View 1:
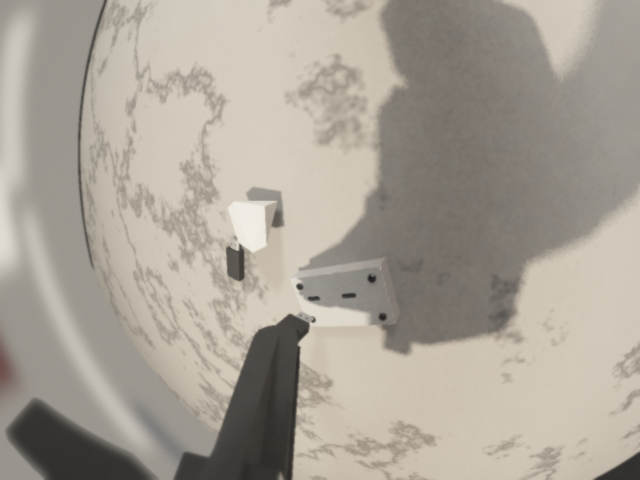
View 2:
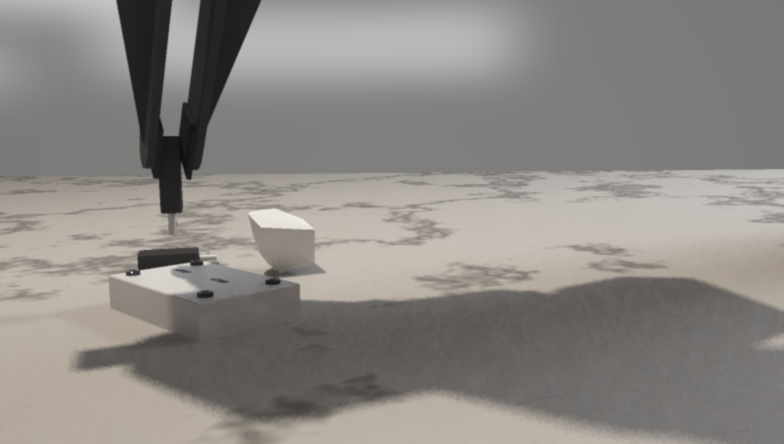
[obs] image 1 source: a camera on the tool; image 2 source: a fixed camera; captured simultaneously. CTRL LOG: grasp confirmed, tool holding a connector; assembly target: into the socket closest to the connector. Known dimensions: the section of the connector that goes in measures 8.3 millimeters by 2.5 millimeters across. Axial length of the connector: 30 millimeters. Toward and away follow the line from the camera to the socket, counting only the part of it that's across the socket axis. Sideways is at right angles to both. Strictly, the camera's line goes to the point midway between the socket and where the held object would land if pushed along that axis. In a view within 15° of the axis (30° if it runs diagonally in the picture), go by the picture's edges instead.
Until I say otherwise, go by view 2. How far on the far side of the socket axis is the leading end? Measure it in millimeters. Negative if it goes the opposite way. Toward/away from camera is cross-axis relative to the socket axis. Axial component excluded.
-2.9

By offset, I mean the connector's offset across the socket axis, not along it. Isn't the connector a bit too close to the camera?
Yes

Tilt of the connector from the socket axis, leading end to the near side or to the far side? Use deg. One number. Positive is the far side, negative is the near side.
-2

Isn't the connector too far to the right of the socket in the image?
No

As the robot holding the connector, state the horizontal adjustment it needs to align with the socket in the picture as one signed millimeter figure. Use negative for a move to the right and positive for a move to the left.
-2.3 mm

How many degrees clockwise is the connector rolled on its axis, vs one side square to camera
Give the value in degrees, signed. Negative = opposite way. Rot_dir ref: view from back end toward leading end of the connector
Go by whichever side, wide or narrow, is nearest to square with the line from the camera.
2

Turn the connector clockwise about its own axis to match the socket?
No

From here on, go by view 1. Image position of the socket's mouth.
(313, 298)

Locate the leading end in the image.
(306, 315)

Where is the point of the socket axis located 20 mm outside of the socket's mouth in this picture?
(294, 317)

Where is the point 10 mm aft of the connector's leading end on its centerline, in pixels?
(296, 325)

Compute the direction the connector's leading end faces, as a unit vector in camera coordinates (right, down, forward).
[0.50, -0.30, 0.82]

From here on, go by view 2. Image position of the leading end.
(173, 234)

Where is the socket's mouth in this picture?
(182, 270)

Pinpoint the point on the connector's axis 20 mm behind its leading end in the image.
(170, 169)

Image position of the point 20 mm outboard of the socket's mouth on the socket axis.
(179, 208)

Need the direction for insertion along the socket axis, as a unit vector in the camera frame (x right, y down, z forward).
[0.02, 0.99, 0.13]

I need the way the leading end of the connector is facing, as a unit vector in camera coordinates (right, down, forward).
[0.02, 1.00, 0.09]

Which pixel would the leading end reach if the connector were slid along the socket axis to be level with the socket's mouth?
(175, 273)

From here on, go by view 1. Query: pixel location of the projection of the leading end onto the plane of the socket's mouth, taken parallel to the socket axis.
(317, 303)

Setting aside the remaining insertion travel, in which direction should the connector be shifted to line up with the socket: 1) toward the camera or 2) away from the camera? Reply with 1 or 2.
1

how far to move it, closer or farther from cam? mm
closer, 0.6 mm
